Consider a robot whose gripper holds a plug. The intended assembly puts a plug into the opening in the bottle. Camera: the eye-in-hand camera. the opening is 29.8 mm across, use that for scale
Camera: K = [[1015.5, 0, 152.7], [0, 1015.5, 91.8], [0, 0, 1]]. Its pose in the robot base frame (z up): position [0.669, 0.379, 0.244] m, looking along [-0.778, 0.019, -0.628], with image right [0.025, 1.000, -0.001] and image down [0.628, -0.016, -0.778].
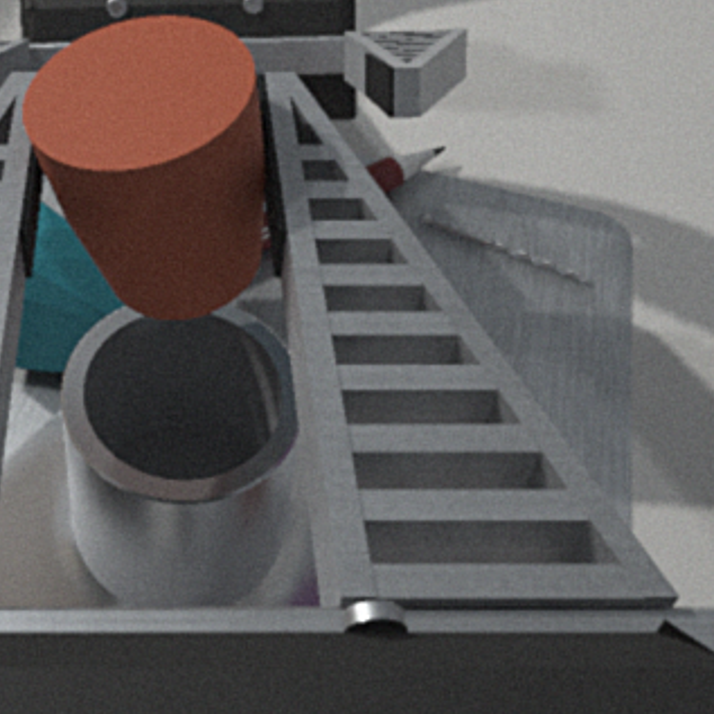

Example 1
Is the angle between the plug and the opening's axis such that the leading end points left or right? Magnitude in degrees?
11° right

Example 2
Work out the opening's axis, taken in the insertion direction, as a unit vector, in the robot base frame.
[0.00, 0.00, -1.00]

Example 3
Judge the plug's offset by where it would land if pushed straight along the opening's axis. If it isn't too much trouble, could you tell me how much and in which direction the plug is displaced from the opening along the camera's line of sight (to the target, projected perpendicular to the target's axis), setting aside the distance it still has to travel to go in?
12.3 mm away from the camera

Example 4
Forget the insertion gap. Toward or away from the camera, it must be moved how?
Toward the camera

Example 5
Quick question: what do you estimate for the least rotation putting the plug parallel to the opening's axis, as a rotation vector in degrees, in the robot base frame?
[-11, 0, 0]

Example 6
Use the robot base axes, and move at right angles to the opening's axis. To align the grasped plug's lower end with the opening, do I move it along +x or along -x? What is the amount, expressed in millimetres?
12.3 mm +x
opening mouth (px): (182, 388)
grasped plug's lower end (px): (183, 256)
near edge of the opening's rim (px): (180, 480)
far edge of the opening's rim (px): (184, 310)
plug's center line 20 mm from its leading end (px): (157, 160)
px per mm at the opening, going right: 6.7
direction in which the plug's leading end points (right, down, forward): [0.20, 0.76, 0.62]
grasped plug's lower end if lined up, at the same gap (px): (184, 323)
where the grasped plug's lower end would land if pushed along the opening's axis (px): (181, 322)
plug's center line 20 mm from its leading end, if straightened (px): (186, 158)
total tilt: 11°
